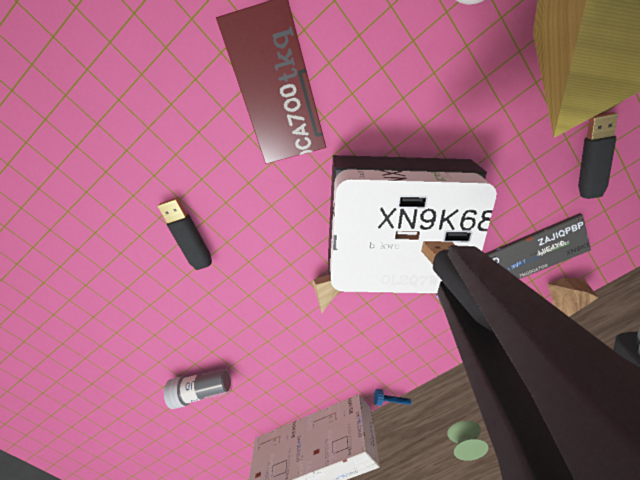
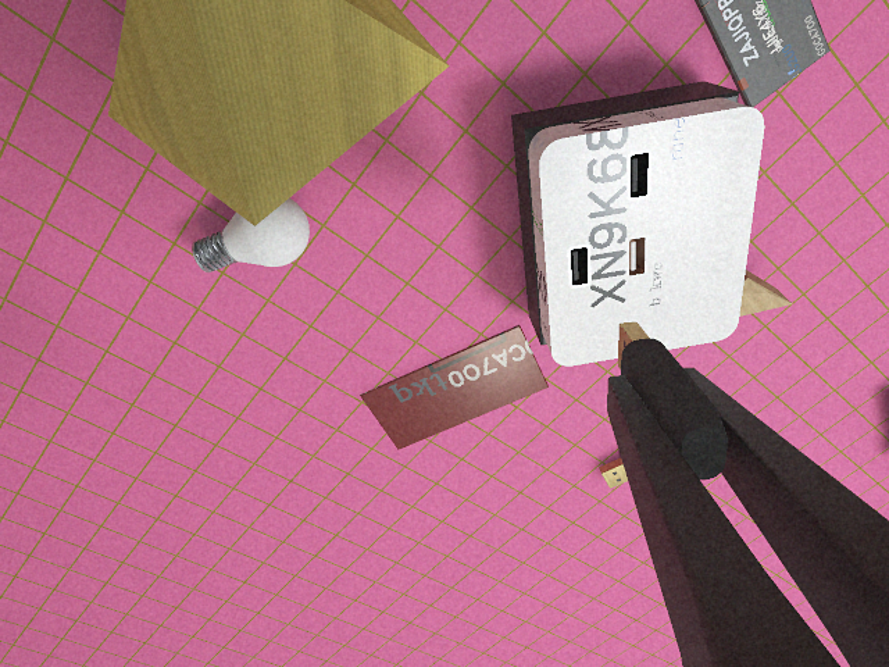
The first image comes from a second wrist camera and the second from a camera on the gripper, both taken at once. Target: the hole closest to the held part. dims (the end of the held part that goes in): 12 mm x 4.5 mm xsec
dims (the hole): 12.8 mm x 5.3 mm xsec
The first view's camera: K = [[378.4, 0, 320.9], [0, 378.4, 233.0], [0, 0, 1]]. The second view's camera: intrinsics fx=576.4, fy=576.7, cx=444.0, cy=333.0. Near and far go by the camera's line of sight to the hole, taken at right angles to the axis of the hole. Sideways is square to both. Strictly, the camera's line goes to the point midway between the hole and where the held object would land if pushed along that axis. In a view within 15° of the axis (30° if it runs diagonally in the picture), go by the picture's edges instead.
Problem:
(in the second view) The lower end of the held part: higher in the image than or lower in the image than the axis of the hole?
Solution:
Lower

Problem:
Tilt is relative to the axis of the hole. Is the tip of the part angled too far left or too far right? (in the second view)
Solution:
Too far right

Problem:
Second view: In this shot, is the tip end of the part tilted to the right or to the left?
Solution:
It's tilted to the right.

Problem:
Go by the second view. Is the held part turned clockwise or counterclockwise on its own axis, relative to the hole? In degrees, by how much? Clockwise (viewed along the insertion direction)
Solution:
3.1° clockwise

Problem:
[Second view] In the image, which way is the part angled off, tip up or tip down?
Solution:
Tip down

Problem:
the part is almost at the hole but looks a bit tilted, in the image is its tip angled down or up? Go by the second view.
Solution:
its tip is angled down.

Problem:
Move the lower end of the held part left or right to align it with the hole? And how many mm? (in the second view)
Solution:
0.3 mm right

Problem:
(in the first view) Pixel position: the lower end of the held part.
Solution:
[436, 246]

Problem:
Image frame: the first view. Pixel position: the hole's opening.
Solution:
[412, 202]

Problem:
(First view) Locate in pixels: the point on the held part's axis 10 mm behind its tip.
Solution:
[448, 258]

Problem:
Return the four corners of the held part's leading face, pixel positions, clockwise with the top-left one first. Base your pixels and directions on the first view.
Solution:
[422, 240], [452, 241], [449, 251], [420, 251]

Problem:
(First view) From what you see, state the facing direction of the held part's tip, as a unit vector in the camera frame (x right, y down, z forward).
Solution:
[-0.15, -0.41, 0.90]

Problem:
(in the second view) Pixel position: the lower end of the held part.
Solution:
[627, 344]

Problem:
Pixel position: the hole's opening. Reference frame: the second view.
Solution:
[579, 266]

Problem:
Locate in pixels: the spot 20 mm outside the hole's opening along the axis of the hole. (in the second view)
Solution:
[598, 295]

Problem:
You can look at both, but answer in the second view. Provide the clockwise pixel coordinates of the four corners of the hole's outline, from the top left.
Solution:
[570, 249], [587, 246], [588, 283], [571, 286]

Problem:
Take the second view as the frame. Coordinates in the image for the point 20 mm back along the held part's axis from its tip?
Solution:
[653, 382]

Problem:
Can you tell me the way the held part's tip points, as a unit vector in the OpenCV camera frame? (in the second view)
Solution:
[0.00, -0.40, 0.92]

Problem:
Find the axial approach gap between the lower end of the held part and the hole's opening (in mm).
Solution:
44.3

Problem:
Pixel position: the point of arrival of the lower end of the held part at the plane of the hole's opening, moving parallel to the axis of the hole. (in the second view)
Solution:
[578, 269]

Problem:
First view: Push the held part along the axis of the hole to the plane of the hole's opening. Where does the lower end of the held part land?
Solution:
[410, 201]

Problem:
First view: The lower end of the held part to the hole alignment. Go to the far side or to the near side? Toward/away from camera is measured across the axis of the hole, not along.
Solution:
Far side
